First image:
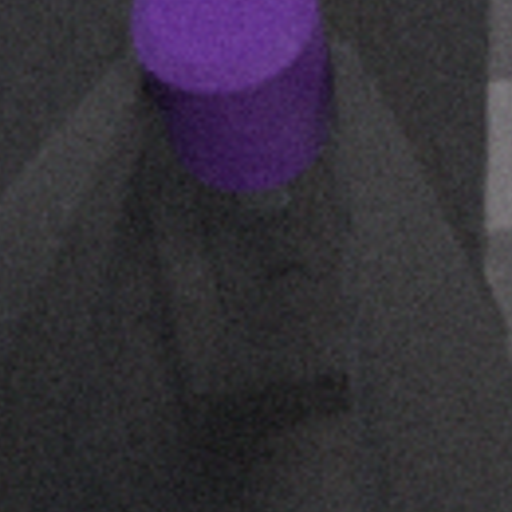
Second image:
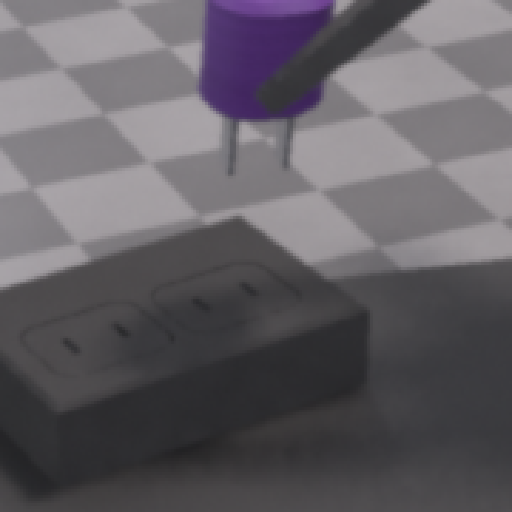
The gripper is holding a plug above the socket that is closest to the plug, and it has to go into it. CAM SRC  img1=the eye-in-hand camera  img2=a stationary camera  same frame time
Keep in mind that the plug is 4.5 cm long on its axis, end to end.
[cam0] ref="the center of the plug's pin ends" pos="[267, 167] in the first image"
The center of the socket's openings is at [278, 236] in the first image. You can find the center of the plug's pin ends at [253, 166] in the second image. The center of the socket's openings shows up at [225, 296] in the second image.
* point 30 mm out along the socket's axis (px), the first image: [276, 142]
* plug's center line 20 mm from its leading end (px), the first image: [249, 97]
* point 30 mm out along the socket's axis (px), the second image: [224, 179]
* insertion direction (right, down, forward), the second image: [0.06, 0.84, 0.54]
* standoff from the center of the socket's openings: 3.3 cm
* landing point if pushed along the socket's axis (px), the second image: [253, 294]
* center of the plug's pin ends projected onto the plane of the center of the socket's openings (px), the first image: [270, 269]

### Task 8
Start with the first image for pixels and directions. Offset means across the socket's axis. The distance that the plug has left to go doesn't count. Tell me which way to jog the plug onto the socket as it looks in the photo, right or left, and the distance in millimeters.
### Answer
Right, 1 millimeter

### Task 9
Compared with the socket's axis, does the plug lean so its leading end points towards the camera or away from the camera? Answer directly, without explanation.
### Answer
away

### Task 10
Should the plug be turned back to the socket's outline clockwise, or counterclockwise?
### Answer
counterclockwise

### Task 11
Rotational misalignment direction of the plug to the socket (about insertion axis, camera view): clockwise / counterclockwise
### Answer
clockwise

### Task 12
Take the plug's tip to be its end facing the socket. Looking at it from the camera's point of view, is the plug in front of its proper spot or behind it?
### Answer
front

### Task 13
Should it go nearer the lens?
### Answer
No

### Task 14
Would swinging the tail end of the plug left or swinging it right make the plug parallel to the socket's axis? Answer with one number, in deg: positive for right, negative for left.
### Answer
+6

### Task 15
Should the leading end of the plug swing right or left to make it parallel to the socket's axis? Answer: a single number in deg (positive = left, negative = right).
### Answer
+6

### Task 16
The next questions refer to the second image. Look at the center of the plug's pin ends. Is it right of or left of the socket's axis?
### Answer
right

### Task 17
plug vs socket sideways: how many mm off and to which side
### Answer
6 mm, right

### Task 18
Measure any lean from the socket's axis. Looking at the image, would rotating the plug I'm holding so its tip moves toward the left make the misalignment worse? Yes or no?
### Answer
Yes

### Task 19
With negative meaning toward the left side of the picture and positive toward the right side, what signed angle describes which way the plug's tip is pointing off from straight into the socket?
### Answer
-5°
